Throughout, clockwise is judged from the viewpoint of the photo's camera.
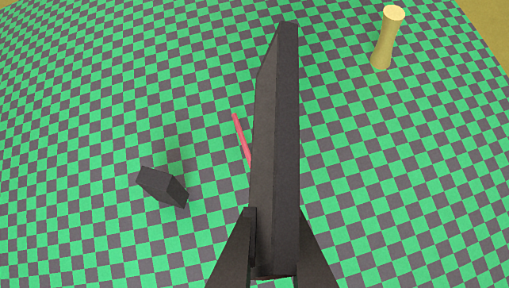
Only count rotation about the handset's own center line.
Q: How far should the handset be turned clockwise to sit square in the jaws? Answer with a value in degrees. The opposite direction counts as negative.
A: -15.9
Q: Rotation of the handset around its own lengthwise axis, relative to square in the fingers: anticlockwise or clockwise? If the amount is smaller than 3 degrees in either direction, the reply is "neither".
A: Clockwise
